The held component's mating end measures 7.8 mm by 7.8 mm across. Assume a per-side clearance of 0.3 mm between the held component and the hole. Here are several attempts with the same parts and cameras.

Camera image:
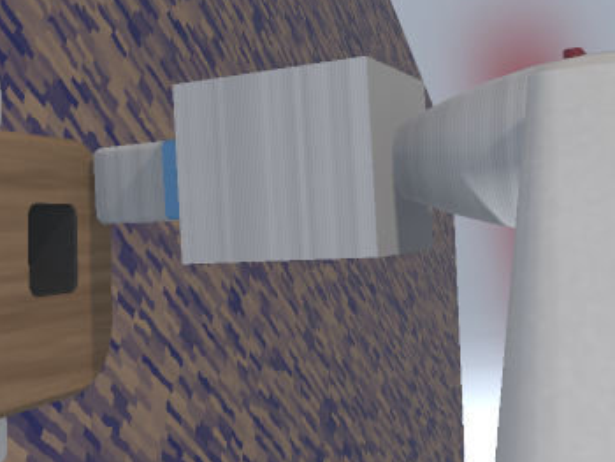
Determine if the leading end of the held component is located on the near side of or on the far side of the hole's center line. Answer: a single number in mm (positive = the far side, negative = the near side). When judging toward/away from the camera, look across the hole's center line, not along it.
10
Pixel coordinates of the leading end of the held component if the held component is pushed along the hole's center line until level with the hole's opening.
[103, 187]
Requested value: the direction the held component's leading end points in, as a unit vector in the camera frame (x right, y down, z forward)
[-0.83, 0.05, 0.55]

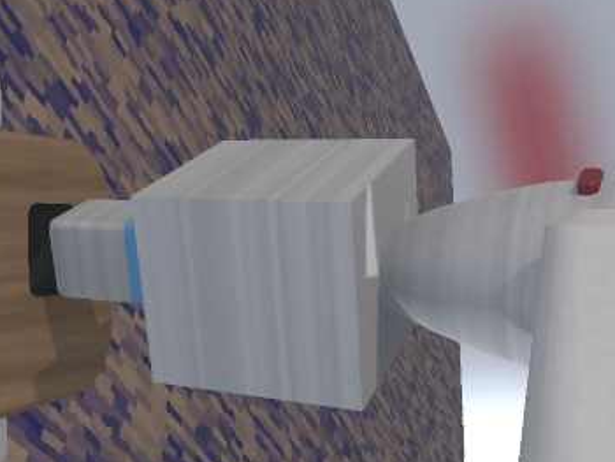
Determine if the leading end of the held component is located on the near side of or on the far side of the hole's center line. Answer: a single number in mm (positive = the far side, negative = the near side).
0
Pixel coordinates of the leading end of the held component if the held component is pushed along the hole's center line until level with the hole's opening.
[54, 247]
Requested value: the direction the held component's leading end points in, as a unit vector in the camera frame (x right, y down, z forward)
[-0.84, -0.04, 0.53]

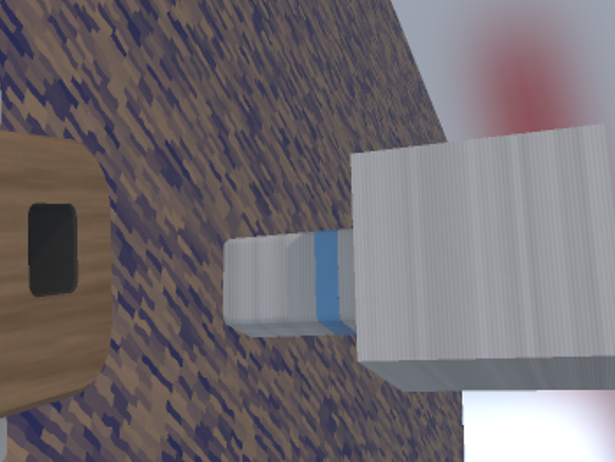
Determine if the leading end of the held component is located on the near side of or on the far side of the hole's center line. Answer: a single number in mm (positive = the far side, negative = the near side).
3
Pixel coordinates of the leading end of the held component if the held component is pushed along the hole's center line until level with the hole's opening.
[68, 286]
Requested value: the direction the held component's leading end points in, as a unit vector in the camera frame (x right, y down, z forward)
[-0.88, 0.09, 0.46]

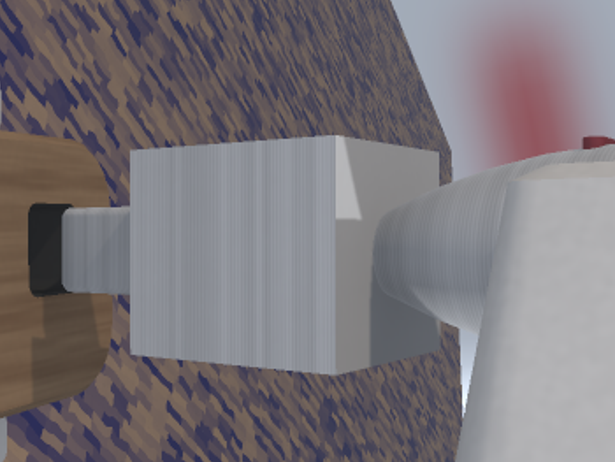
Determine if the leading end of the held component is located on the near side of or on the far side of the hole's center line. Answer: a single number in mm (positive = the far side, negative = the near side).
0
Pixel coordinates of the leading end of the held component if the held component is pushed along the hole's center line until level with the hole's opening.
[53, 249]
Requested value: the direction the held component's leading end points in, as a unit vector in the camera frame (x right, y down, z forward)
[-0.75, 0.00, 0.66]

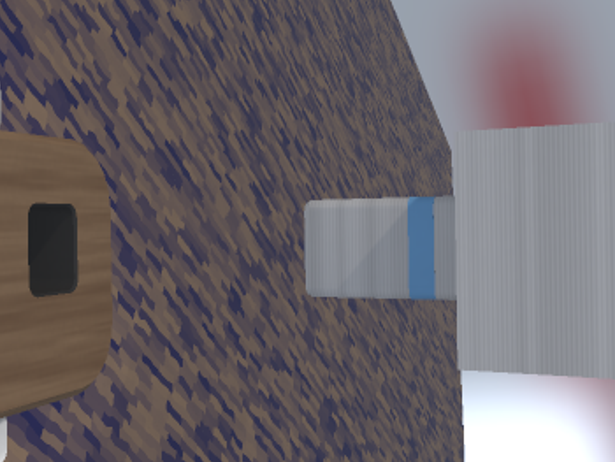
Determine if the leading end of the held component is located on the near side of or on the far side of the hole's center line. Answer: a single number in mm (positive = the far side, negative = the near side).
0
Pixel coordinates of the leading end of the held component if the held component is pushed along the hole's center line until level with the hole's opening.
[53, 248]
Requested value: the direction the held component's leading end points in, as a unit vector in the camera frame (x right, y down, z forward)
[-0.85, 0.01, 0.52]

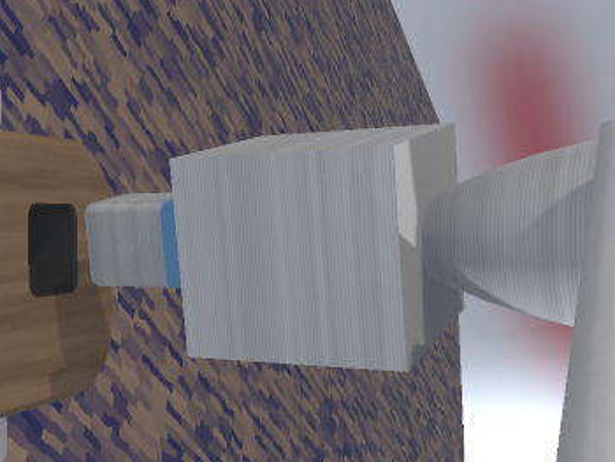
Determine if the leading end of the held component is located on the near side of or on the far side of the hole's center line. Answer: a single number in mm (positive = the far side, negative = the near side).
1
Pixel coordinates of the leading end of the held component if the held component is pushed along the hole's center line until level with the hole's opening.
[60, 239]
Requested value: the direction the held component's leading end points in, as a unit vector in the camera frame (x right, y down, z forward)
[-0.83, 0.01, 0.56]
